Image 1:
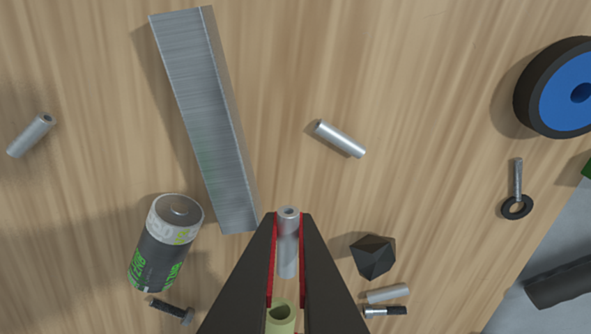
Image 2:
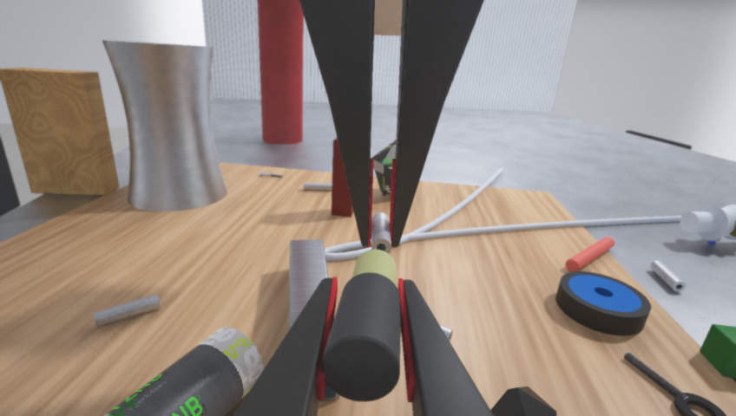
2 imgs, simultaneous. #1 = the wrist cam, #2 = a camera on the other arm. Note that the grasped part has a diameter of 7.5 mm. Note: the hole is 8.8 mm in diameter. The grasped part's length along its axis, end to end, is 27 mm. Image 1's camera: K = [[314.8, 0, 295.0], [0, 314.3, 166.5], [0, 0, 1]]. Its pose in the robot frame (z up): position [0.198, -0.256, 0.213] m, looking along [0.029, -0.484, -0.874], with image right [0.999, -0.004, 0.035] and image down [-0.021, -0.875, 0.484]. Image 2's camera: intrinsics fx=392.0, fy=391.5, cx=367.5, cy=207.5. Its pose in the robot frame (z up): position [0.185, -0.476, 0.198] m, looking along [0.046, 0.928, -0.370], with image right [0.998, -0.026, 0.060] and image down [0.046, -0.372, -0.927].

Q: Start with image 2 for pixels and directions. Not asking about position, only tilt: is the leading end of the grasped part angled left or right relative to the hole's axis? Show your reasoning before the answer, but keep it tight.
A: Leading end at (381, 247)
20 mm back along its center line: (380, 226)
If it were straight, that would be at (383, 229)
The difference has a component of 3.6 px left
At about 2.39 px/mm, that's 3.6 / 2.39 = 1.5 mm
Its tail end leans asin(1.5 / 20) = 4° that way, so its leading end points right
Final answer: right
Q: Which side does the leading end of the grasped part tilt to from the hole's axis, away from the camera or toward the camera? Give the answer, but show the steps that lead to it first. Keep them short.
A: Leading end at (381, 247)
20 mm back along its center line: (380, 226)
If it were straight, that would be at (383, 229)
The difference has a component of 2.4 px toward the camera
At about 2.24 px/mm, that's 2.4 / 2.24 = 1.1 mm
Its tail end leans asin(1.1 / 20) = 3° that way, so its leading end points away from the camera
Final answer: away
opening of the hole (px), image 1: (279, 310)
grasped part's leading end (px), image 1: (286, 271)
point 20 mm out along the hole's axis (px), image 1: (284, 270)
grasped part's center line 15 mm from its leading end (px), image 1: (287, 239)
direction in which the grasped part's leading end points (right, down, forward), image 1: [-0.04, 0.89, 0.46]
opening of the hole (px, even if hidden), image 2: (375, 268)
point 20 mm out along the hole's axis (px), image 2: (378, 245)
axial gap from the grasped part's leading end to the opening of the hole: 19.3 mm
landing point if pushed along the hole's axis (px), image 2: (378, 270)
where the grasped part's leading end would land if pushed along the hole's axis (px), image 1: (281, 309)
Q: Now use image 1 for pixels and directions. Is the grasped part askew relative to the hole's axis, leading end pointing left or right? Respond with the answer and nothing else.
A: right
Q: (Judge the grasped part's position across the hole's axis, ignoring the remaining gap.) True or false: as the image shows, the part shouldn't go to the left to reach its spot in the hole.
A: False
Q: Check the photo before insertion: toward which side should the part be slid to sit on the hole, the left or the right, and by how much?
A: The left, 0.9 mm
